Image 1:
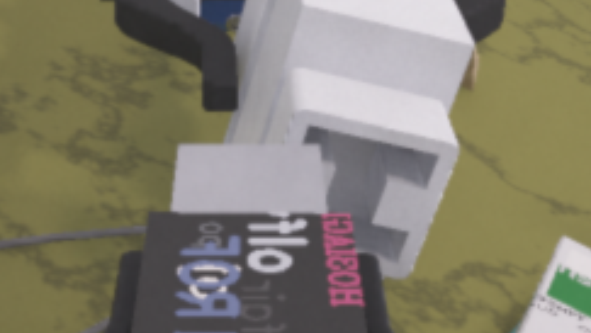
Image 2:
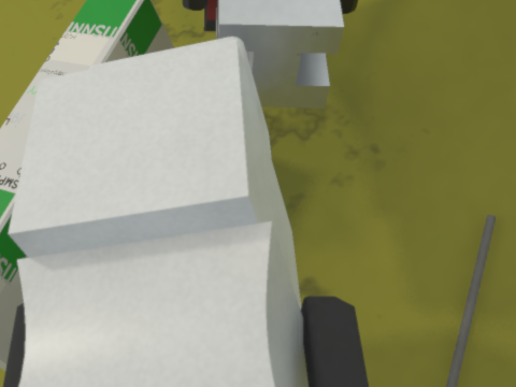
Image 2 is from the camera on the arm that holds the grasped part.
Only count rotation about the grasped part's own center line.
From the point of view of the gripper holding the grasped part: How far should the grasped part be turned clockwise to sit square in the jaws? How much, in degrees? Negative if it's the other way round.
+15
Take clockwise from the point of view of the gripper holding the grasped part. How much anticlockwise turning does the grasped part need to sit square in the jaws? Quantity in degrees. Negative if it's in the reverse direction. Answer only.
-15
